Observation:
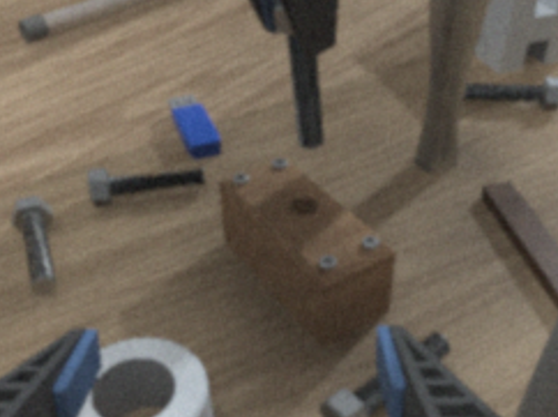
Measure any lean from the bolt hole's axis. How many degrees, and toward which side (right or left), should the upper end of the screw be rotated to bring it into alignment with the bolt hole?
4.9° to the right
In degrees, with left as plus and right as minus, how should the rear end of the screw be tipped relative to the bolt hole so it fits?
-4.9°
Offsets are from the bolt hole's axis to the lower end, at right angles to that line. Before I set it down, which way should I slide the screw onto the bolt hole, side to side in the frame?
Left
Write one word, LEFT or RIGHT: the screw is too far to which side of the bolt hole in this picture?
RIGHT
